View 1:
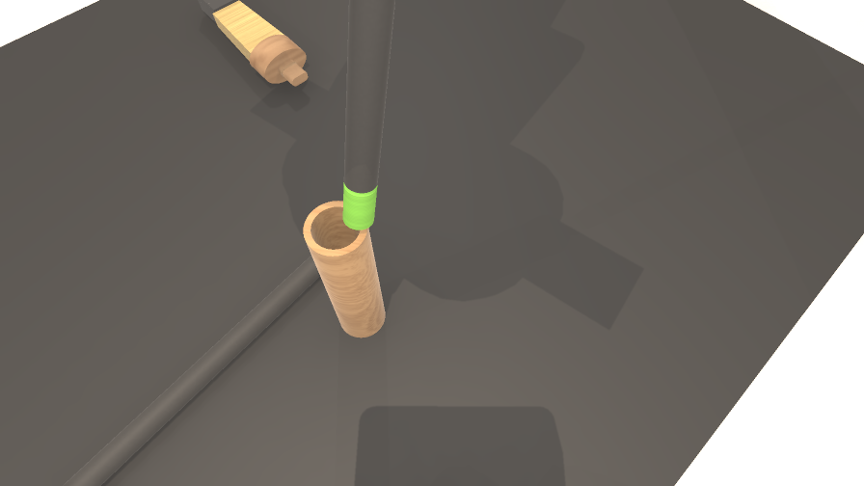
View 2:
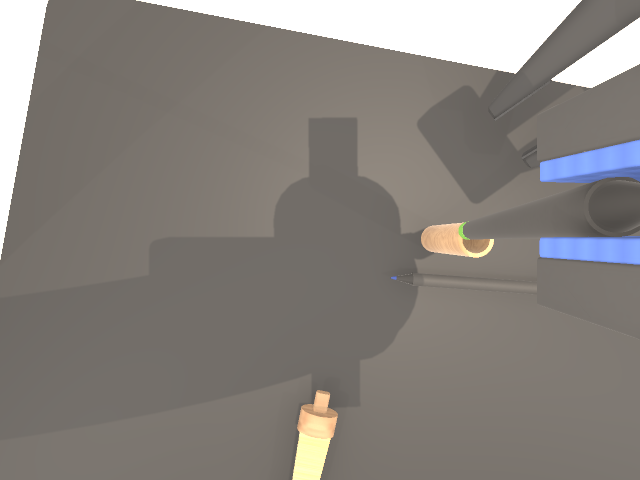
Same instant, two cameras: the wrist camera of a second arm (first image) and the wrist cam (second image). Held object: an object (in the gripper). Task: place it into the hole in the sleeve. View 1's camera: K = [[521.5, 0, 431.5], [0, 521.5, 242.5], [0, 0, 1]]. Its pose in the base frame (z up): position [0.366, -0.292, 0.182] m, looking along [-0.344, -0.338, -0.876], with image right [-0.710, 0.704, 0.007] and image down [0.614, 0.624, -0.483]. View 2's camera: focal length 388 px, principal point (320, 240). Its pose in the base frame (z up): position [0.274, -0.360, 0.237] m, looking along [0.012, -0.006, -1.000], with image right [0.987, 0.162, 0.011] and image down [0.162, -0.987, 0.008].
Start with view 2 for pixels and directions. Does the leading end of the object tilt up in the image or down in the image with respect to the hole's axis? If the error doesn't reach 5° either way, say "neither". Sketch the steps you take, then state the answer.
Leading end at (467, 230)
50 mm back along its center line: (493, 226)
If it were straight, that would be at (537, 227)
The difference has a component of 2.1 px up in the image
At about 3.61 px/mm, that's 2.1 / 3.61 = 0.6 mm
Its tail end leans asin(0.6 / 50) = 1° that way, so its leading end points down in the image
So: neither

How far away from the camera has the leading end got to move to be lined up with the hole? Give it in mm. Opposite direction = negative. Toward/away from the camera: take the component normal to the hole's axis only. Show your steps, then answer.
View 2: leading end at (467, 230), hole at (476, 239)
View 1: leading end at (358, 221), hole at (335, 227)
Let g be the gap along the axis, d the offset away from view 2's camera, and s the offset downward in view 2
s ≈ -3.5 mm
In view 2 it looks -3.4 mm out along the axis: 0.38 g + 0.92 d + 0.03 s = -3.4
In view 1 it looks 0.0 mm out along the axis: 0.53 g - 0.49 d + 0.69 s = 0.0
Solving: g = 0.9 mm, d = -4.0 mm
So: 4.0

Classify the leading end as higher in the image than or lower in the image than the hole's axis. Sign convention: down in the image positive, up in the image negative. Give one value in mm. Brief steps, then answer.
Leading end at (467, 230), hole at (476, 239)
Gap along the axis ≈ 0.9 mm
Pushed straight in, it lands at (466, 230)
Its miss has a component of 8.7 px up in the image
Scale that way ≈ 2.46 px/mm
Offset = 8.7 / 2.46 = 3.5 mm
So: -3.5

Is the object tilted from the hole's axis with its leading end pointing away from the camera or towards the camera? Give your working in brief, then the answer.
If it were straight, the object would be seen about 21° from end-on
It's seen about 8° from end-on
Its tail end leans 21 - 8 = 13° towards the camera, so its leading end points away from the camera
So: away
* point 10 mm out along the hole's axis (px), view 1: (328, 203)
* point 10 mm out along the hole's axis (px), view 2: (486, 239)
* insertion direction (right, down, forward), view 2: [-0.01, -0.01, 1.00]
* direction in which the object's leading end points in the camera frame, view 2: [0.22, 0.00, 0.98]
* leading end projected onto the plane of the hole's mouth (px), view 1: (358, 223)
